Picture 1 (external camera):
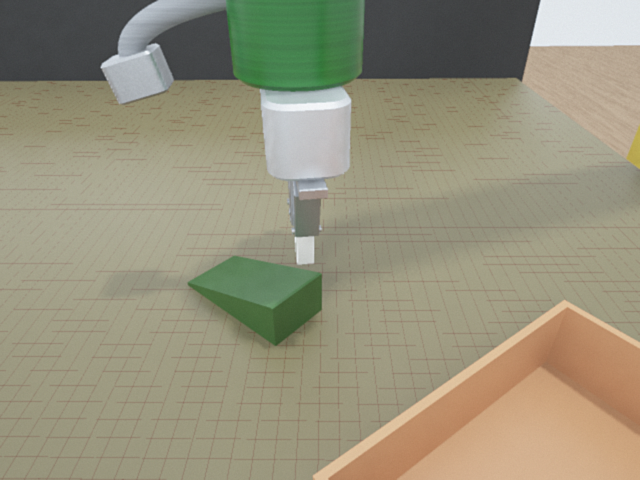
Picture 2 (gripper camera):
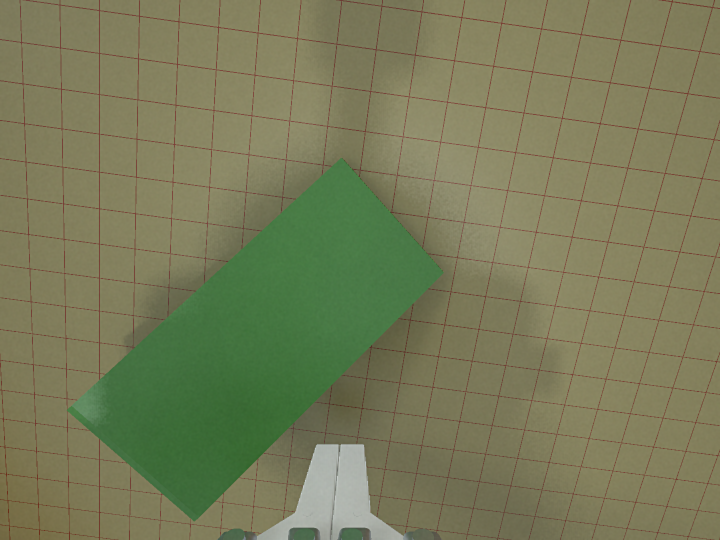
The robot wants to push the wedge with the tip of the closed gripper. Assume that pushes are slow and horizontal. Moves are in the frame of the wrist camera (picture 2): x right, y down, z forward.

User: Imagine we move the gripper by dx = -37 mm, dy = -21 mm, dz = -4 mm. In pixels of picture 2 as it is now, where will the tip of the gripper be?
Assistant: (212, 395)

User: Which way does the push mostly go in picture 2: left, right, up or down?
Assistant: left

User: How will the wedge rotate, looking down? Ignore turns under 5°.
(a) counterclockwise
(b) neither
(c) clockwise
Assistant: c
